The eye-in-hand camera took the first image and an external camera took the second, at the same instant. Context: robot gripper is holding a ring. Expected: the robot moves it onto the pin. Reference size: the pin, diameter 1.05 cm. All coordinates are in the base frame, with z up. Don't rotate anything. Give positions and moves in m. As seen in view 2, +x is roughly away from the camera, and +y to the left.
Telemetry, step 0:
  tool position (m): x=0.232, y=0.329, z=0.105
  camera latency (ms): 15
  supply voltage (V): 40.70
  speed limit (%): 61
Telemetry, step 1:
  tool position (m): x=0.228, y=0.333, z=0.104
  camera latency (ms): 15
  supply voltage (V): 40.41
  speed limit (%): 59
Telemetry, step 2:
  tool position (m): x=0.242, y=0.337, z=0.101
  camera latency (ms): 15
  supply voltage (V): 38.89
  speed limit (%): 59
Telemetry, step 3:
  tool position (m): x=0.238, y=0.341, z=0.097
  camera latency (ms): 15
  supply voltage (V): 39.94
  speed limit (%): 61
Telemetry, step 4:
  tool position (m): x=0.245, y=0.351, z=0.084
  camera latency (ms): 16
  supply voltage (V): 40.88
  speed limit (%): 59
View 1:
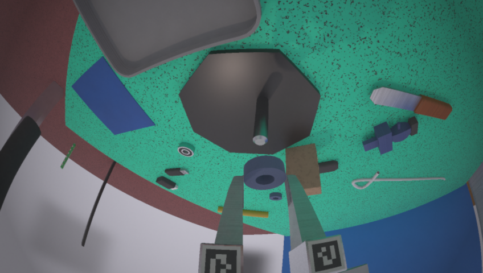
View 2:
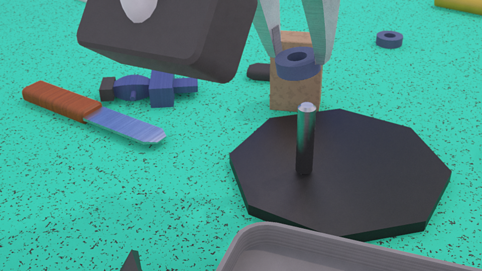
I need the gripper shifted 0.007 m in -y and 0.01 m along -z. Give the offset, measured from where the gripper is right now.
x=0.000, y=-0.007, z=-0.010
